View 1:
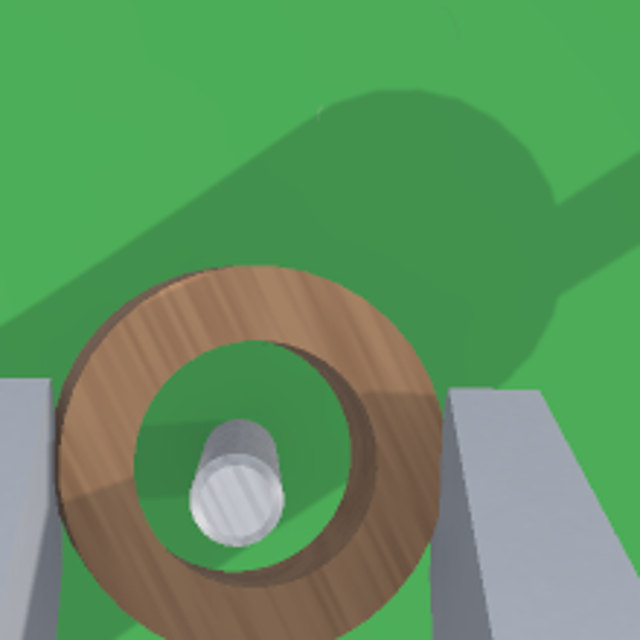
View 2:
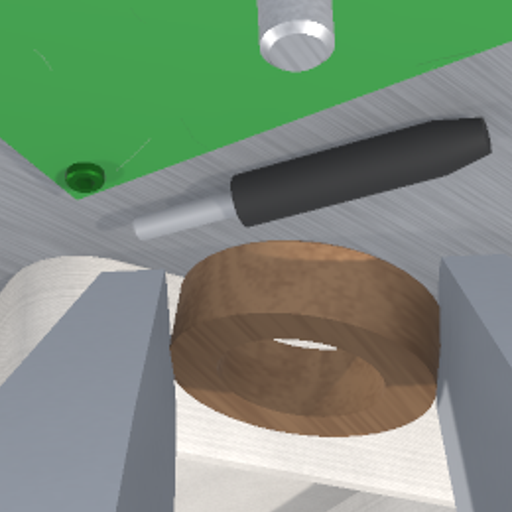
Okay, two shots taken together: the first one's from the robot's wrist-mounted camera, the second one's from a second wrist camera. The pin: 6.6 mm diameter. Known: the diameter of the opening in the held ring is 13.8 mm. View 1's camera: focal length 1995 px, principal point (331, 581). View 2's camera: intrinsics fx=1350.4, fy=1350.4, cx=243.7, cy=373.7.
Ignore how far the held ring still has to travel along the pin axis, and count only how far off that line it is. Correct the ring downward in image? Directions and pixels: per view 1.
Yes
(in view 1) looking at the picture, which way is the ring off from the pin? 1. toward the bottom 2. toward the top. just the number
2
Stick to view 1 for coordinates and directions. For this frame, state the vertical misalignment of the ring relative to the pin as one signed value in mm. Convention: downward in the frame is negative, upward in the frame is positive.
+5.1 mm
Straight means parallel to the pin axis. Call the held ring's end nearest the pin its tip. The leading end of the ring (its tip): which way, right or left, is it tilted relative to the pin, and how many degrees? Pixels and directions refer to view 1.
Left, 10°
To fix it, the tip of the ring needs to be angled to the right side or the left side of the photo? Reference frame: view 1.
It needs to be angled to the right side.
